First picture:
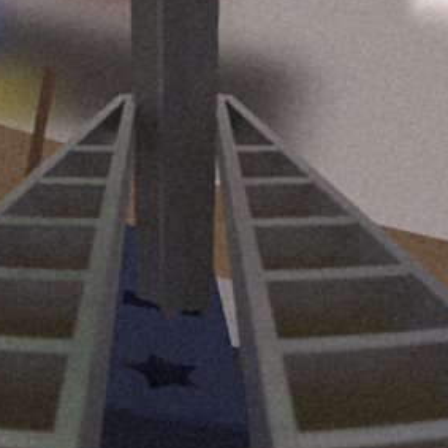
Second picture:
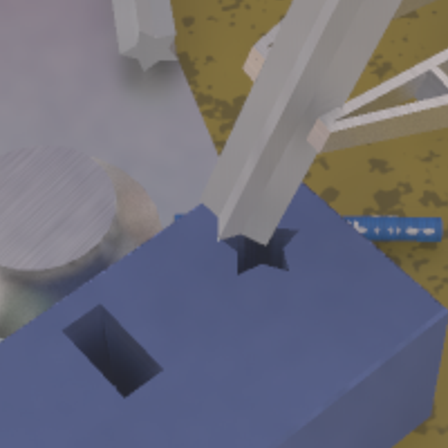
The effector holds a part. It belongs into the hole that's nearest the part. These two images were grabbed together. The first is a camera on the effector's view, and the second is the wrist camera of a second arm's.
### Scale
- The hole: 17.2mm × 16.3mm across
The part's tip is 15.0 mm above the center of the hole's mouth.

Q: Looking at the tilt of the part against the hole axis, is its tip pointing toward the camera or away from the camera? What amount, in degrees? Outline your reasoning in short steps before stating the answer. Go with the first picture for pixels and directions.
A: If it were straight, the part would be seen about 69° from end-on
It's seen about 55° from end-on
Its back end leans 69 - 55 = 14° toward the camera, so its tip points away from the camera
Answer: Away, 14 degrees
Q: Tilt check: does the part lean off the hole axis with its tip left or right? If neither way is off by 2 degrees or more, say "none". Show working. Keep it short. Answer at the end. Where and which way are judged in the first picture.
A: Tip at (178, 297)
50 mm back along its center line: (178, 63)
If it were straight, that would be at (229, 58)
The difference has a component of 46.5 px left
At about 5.36 px/mm, that's 46.5 / 5.36 = 8.7 mm
Its back end leans asin(8.7 / 50) = 10° that way, so its tip points right
Answer: Right
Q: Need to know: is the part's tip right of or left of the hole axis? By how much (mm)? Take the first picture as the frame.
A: Left, 0.7 mm
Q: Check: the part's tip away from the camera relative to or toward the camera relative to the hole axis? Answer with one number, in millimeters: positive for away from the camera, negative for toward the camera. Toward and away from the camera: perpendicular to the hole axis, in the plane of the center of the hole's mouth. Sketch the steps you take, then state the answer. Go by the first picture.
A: The first picture: tip at (178, 297), hole at (164, 372)
The second picture: tip at (239, 214), hole at (259, 244)
Let g be the gap along the axis, d the offset away from the first picture's camera, and s the offset to the right in the first picture
s ≈ -0.7 mm
In the first picture it looks 15.8 mm out along the axis: 0.89 g + 0.45 d = 15.8
In the second picture it looks -3.9 mm across the axis (right is positive): -0.83 d - 0.56 s = -3.9
Solving: g = 15.1 mm, d = 5.2 mm
Answer: 5.2
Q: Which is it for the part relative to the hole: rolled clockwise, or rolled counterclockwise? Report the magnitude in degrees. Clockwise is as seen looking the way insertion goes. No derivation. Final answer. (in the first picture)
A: 0 degrees
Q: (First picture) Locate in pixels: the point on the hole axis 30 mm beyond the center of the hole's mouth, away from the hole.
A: (194, 237)
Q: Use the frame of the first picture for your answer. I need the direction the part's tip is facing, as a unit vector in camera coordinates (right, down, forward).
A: [0.00, 0.96, 0.28]
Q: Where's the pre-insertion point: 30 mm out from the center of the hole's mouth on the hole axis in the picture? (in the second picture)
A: (258, 152)
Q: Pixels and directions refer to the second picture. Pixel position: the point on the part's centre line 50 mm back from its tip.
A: (325, 46)
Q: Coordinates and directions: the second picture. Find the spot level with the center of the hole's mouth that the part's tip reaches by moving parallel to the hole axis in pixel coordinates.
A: (240, 258)
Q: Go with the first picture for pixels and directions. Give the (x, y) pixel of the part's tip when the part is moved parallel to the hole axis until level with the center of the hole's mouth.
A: (163, 360)
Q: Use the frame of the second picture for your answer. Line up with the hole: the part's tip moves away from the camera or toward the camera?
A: Away
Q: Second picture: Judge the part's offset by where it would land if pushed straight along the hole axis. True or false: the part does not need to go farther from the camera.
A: False
